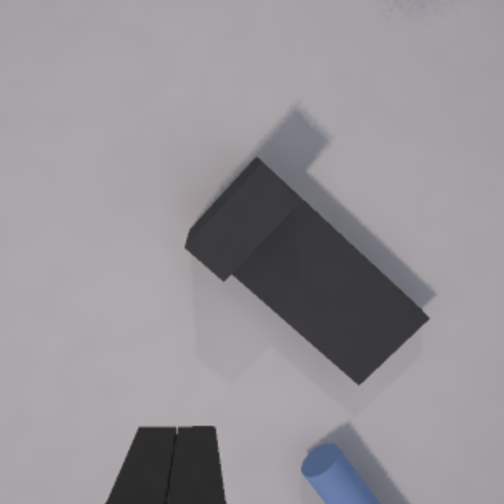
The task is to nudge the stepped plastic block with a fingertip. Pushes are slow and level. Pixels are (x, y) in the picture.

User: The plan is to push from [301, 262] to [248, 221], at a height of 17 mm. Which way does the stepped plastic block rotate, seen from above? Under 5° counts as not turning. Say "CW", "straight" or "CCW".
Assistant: straight
